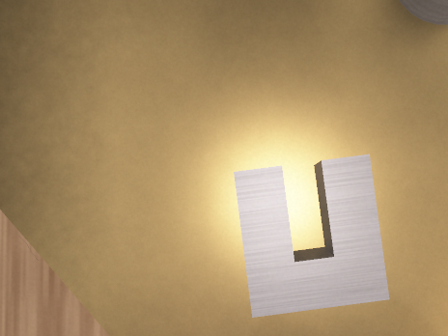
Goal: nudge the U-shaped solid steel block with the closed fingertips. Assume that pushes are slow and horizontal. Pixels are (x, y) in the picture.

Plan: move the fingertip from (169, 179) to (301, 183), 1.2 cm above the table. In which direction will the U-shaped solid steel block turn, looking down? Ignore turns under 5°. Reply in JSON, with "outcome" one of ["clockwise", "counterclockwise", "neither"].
{"outcome": "clockwise"}
